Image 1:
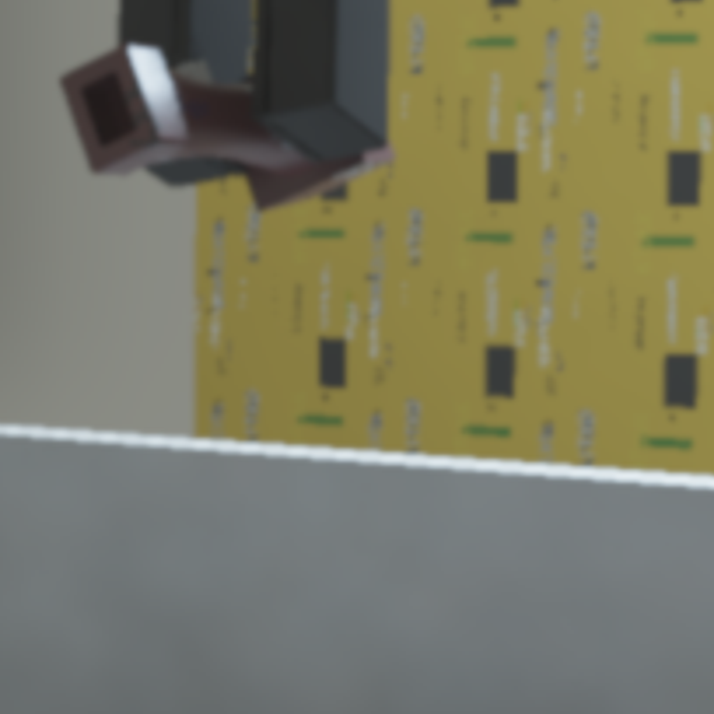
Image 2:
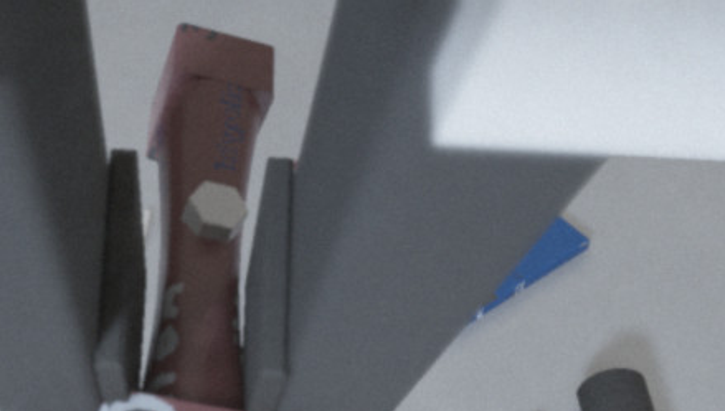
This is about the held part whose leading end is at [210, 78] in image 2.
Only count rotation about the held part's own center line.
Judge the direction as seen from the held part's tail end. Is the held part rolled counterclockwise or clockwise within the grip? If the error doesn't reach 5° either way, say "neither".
Clockwise
